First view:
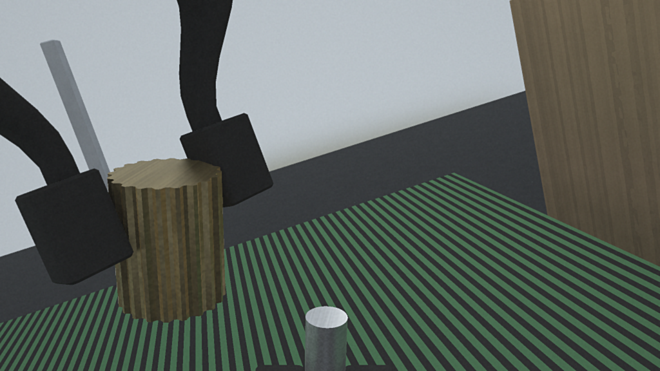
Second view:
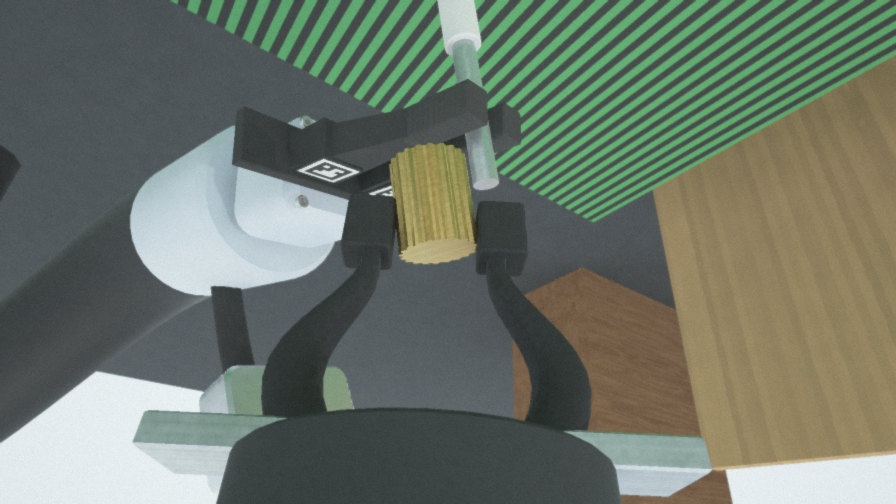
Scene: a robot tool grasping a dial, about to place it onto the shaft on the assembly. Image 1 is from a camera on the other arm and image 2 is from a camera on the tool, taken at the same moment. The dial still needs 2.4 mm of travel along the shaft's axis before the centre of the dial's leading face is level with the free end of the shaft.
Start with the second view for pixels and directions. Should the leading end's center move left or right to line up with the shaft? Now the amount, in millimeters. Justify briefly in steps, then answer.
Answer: Leading end at (427, 162), shaft at (486, 184)
Gap along the axis ≈ 2.4 mm
Pushed straight on, it lands at (426, 153)
Its miss has a component of 54.2 px left
Scale that way ≈ 3.67 px/mm
Offset = 54.2 / 3.67 = 14.8 mm
Answer: Right, 14.8 mm
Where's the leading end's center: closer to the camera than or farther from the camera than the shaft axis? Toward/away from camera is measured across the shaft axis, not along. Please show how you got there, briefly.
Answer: The second view: leading end at (427, 162), shaft at (486, 184)
The first view: leading end at (173, 295), shaft at (326, 316)
Let g be the gap along the axis, d the offset away from the second view's camera, and s the offset to the right in the second view
s ≈ -14.8 mm
In the second view it looks -7.9 mm out along the axis: 0.91 g + 0.41 d + 0.02 s = -7.9
In the first view it looks -28.4 mm across the axis (right is positive): 0.82 d + 0.57 s = -28.4
Solving: g = 2.6 mm, d = -24.3 mm
Answer: Closer
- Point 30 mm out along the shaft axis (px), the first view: (330, 157)
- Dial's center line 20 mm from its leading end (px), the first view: (166, 192)
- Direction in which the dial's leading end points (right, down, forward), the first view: [-0.02, 0.96, 0.30]
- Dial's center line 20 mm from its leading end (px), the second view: (437, 237)
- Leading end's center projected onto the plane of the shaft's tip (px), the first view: (173, 307)
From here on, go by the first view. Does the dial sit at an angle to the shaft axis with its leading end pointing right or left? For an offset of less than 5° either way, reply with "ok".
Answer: ok
